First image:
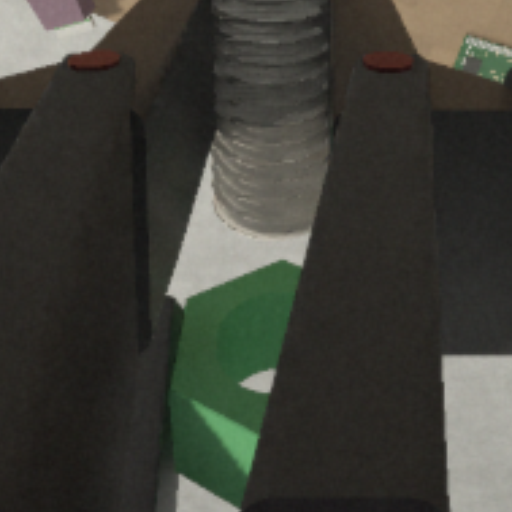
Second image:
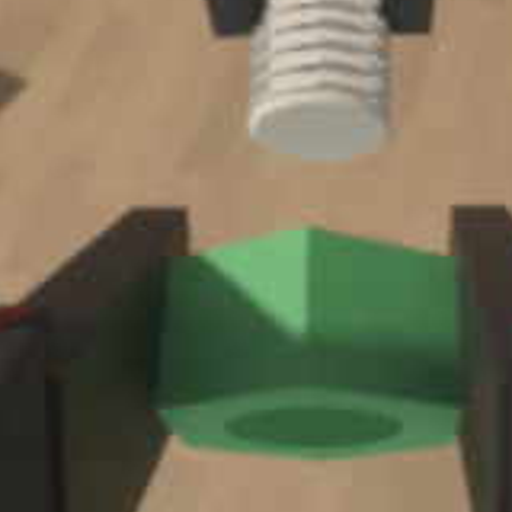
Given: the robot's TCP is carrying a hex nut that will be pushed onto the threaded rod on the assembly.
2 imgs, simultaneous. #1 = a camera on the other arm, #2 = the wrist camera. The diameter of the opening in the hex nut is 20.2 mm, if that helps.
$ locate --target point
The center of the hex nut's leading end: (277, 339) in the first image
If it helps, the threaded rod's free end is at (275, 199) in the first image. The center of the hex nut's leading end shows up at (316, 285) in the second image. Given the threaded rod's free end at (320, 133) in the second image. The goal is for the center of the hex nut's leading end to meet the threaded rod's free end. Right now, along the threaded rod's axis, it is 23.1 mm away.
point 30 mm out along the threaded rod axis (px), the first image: (277, 343)
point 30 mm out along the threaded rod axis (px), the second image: (315, 354)
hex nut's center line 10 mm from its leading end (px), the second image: (315, 367)
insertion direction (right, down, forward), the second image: [0.01, -0.89, 0.45]
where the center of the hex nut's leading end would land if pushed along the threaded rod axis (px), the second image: (320, 114)
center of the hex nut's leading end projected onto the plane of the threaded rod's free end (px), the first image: (276, 224)
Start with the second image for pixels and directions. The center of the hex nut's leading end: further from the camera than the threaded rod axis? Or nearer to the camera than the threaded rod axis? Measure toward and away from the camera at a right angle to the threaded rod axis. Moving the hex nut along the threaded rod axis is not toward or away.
nearer
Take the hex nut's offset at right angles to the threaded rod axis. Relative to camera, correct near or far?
Far
